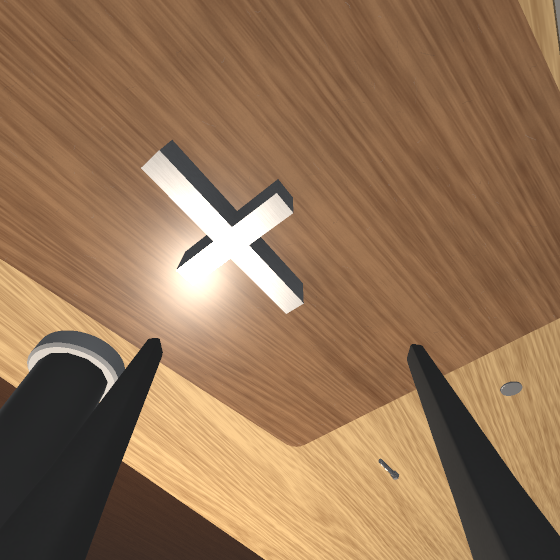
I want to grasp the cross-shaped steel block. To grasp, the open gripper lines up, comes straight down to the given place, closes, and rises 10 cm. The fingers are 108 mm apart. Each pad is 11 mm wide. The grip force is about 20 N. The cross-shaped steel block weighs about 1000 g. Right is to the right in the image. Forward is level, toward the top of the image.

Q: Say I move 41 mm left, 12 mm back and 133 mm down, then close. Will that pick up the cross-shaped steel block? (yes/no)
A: yes

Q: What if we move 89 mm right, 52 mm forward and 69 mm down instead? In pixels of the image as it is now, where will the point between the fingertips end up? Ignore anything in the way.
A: [459, 181]

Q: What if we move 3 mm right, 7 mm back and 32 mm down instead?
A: [290, 313]

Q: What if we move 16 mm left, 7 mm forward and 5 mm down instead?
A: [248, 327]

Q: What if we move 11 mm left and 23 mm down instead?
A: [262, 314]

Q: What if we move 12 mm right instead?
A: [311, 349]

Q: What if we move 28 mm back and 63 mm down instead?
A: [285, 309]

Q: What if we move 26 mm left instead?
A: [225, 347]

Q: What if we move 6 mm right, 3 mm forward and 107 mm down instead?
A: [295, 233]
